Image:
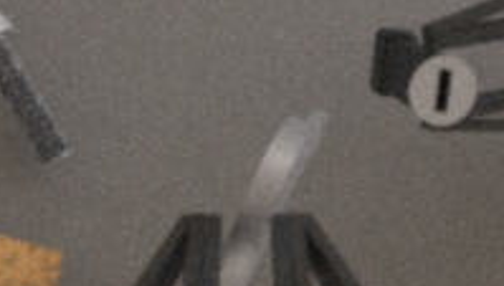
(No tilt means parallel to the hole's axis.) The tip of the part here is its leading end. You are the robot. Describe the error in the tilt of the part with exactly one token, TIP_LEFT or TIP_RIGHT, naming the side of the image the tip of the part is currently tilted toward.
TIP_RIGHT

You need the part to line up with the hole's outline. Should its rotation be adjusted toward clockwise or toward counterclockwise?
It should be adjusted toward counterclockwise.

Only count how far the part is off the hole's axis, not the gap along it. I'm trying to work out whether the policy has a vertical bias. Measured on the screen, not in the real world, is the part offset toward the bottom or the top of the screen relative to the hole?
Top

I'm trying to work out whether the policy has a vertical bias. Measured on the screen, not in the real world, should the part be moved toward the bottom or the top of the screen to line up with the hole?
Bottom

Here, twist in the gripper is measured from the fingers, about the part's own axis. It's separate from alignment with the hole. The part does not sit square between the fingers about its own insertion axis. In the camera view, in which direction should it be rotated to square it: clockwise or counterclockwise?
Counterclockwise

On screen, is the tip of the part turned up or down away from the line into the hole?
up

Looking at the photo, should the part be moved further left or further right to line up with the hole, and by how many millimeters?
Further right, 37.2 mm

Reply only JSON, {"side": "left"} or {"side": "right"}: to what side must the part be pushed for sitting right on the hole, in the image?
{"side": "right"}

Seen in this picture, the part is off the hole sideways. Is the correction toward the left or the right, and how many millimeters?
Toward the right, 37.2 mm
